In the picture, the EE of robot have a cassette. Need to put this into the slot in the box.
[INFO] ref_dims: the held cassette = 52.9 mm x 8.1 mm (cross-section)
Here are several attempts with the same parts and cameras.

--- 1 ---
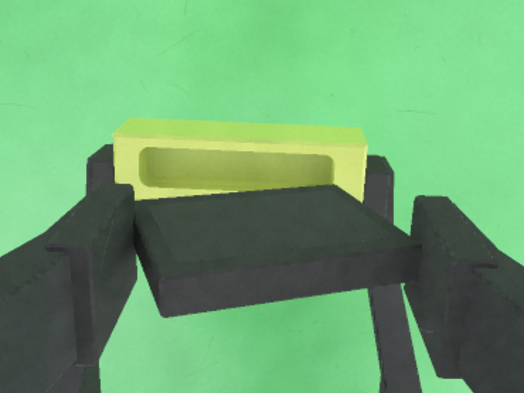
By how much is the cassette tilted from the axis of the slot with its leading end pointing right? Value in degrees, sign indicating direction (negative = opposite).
-21
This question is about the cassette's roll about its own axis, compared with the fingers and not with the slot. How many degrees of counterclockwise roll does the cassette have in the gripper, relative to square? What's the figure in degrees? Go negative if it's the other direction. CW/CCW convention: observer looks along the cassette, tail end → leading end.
0
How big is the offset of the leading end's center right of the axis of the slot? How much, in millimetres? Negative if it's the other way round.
3
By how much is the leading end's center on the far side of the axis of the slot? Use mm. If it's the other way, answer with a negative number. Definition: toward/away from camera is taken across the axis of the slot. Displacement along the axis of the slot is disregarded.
-2
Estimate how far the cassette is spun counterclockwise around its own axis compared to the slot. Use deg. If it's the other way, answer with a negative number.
0

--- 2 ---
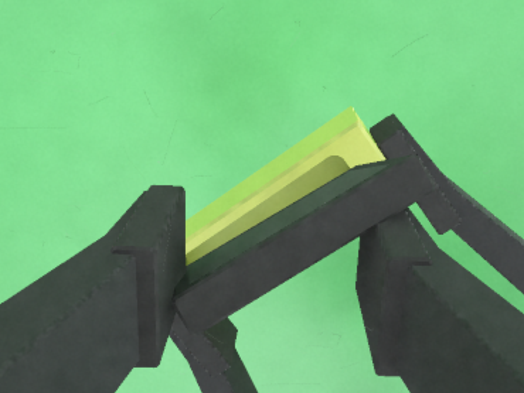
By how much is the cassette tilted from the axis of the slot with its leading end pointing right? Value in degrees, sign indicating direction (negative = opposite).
-8
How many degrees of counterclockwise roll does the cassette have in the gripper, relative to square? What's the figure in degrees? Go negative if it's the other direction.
33
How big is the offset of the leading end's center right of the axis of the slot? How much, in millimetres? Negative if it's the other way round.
3
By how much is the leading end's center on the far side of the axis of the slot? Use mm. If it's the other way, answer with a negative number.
-6
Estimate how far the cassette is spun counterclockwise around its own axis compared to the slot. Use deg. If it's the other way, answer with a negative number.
-7

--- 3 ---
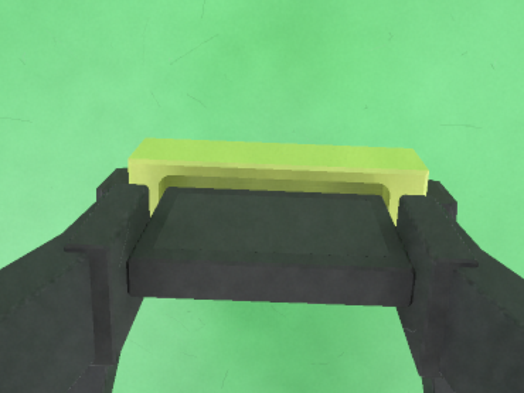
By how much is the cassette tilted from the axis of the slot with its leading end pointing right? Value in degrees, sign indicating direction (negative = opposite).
0
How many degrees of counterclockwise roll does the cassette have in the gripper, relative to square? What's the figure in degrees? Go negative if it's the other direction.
0
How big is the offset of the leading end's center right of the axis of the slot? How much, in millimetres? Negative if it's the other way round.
0
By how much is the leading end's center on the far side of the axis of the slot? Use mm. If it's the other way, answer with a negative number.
0
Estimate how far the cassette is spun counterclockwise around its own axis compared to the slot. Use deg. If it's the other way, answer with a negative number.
0

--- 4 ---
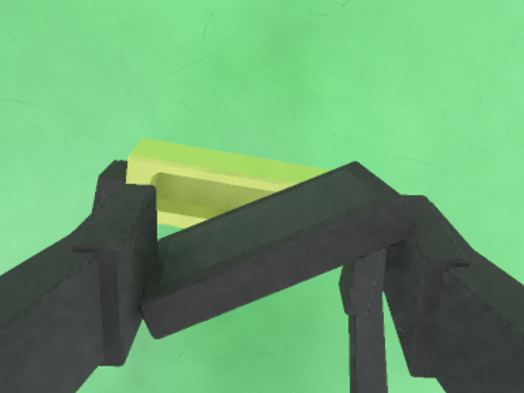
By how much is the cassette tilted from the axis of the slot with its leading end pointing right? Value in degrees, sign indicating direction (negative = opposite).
-5
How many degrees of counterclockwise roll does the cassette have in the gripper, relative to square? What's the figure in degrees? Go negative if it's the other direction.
23
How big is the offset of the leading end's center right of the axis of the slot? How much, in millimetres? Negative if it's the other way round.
6
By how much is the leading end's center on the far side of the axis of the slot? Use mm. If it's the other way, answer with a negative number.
-11
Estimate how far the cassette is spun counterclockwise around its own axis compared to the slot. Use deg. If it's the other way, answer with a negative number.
31

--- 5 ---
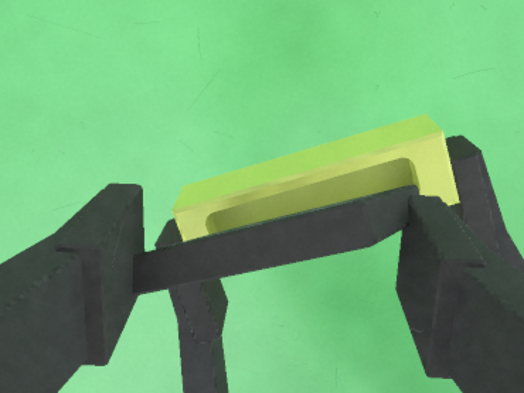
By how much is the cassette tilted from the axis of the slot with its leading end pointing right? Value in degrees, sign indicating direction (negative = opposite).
22
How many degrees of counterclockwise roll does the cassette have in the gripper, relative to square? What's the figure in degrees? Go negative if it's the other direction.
18
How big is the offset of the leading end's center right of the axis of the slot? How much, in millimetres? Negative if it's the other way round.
1
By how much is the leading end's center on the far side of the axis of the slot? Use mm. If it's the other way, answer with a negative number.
0
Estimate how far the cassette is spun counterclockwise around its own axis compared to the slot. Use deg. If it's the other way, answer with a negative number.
1
